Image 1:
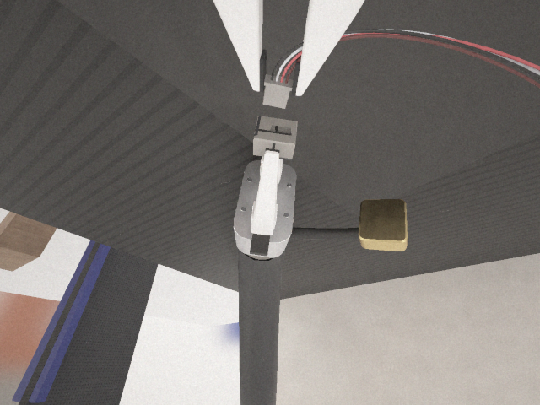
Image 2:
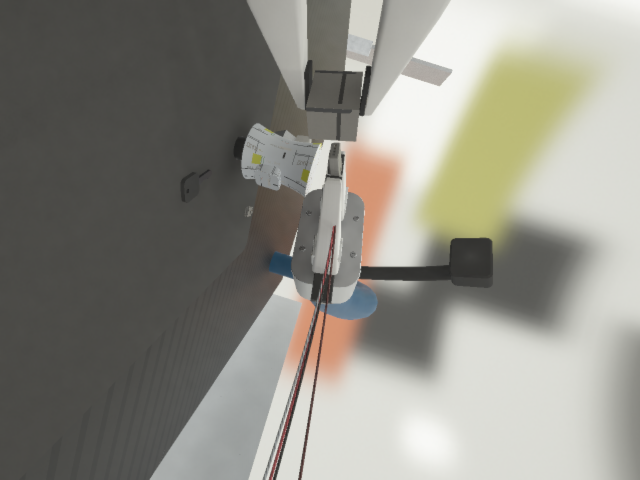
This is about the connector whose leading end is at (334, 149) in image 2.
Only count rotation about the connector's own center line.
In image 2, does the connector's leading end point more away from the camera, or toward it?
Toward
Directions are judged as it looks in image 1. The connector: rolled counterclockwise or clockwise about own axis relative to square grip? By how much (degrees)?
0°
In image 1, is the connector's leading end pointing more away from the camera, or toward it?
Away
